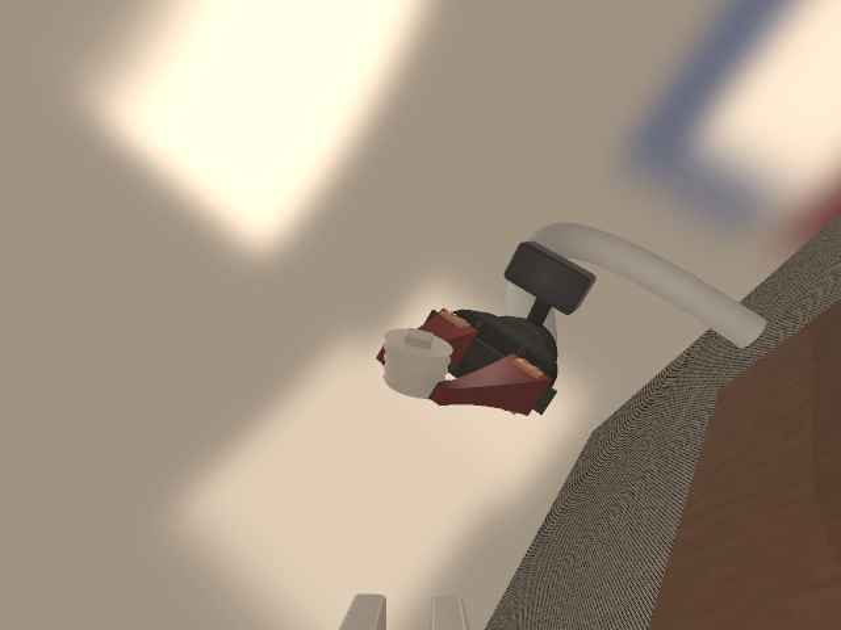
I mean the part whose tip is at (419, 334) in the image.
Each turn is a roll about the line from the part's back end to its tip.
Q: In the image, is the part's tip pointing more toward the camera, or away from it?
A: toward

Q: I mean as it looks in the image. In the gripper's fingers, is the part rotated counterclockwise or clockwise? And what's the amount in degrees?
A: counterclockwise, 25°
